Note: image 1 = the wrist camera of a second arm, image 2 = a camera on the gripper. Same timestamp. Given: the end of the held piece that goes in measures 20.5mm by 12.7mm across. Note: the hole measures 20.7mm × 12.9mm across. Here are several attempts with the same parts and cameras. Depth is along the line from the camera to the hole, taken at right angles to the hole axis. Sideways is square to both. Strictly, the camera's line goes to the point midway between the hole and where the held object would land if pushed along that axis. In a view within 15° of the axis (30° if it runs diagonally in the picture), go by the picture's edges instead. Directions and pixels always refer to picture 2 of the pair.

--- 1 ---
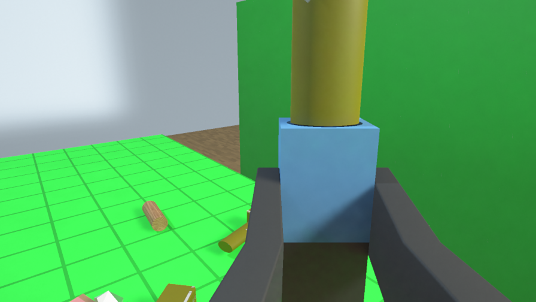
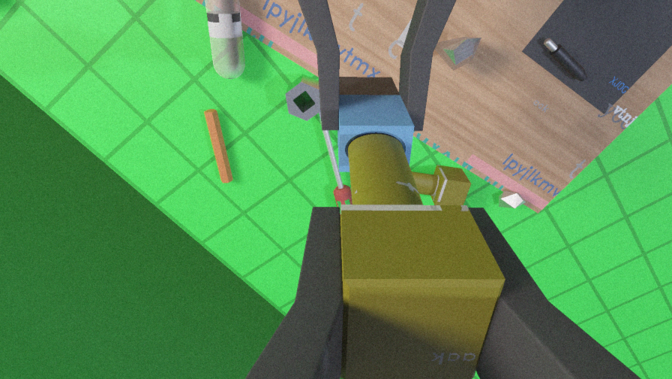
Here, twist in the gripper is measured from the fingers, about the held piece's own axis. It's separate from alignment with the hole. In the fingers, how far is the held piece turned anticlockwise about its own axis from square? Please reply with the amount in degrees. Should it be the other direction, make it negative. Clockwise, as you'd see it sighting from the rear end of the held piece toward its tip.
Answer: 0

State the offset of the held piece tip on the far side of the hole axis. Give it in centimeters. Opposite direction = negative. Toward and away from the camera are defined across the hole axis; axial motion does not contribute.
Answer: 0.0
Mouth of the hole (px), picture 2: [375, 149]
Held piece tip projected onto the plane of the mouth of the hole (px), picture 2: [375, 149]
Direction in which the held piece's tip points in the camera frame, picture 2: [-0.01, -0.52, 0.85]
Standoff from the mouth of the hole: 0.0 cm

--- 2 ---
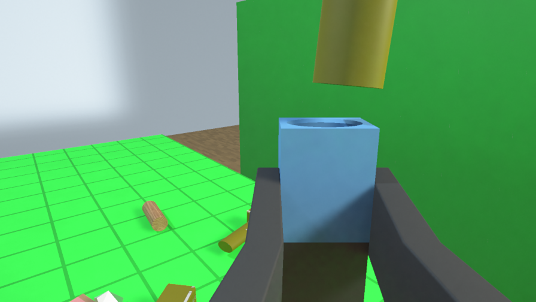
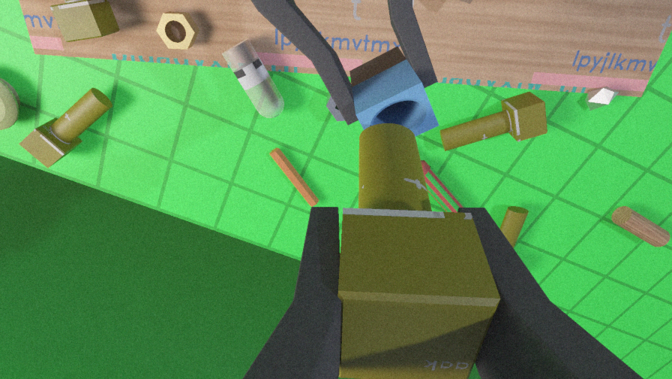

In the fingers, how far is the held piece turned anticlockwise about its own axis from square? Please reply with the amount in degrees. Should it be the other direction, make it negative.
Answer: 0

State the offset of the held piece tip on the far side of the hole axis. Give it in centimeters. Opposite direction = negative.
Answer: 0.1
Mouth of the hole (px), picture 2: [397, 120]
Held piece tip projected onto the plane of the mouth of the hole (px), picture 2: [383, 127]
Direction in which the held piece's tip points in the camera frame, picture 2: [0.05, -0.59, 0.80]
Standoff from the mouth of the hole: 1.1 cm

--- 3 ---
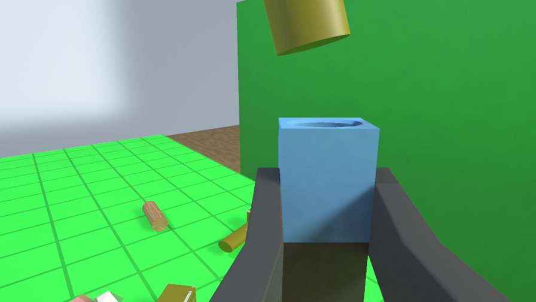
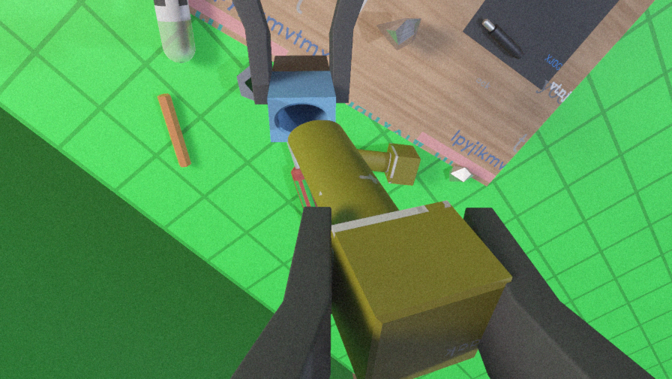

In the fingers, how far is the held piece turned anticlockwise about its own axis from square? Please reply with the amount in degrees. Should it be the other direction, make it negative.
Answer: -1

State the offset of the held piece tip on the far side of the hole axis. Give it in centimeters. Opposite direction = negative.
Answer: -0.3
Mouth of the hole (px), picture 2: [302, 120]
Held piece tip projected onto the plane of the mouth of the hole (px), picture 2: [313, 112]
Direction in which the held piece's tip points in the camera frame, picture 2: [-0.33, -0.60, 0.73]
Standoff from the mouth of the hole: 2.2 cm

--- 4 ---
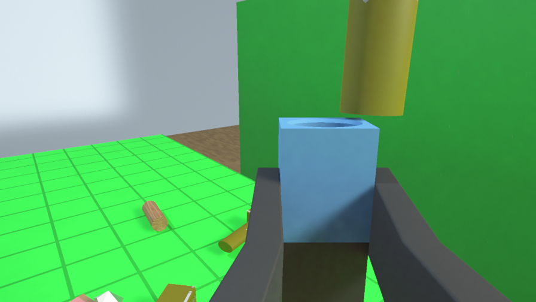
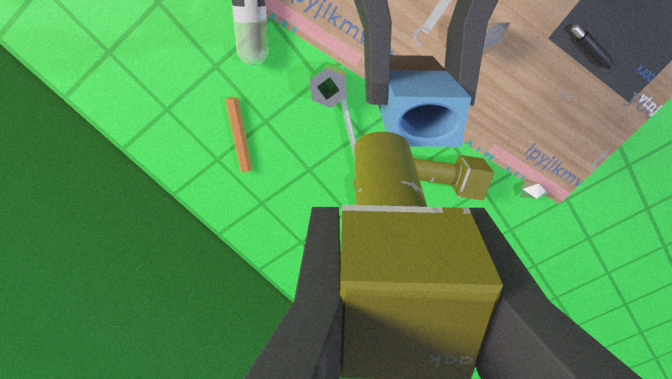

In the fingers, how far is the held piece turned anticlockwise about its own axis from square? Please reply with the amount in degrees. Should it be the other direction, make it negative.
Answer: 0

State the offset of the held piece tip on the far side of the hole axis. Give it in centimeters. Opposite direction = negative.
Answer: 0.1
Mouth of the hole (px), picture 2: [429, 122]
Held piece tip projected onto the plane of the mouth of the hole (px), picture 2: [381, 145]
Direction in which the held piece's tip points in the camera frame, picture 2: [0.02, -0.54, 0.84]
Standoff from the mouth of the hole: 0.2 cm

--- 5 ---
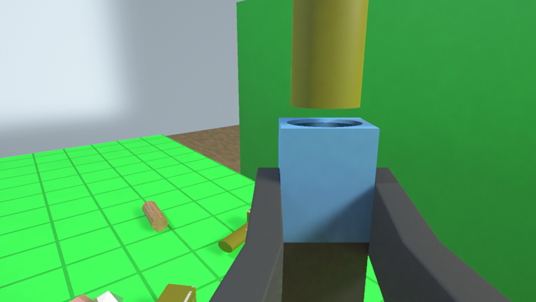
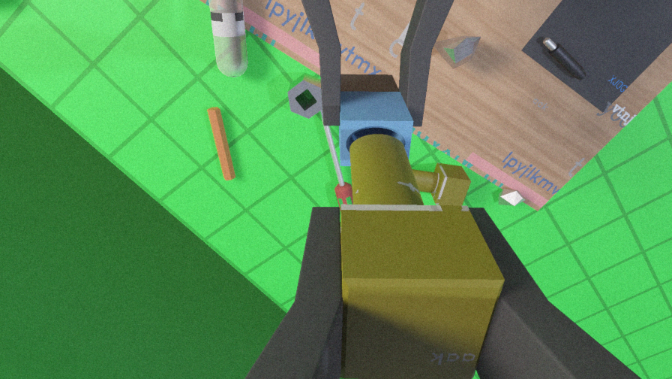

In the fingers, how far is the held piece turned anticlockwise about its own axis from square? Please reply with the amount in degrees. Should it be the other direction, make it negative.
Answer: 0

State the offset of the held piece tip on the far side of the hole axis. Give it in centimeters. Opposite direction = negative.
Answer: 0.0
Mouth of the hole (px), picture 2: [375, 144]
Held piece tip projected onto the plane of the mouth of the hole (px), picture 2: [375, 144]
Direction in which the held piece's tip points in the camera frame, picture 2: [0.00, -0.52, 0.85]
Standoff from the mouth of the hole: 0.5 cm
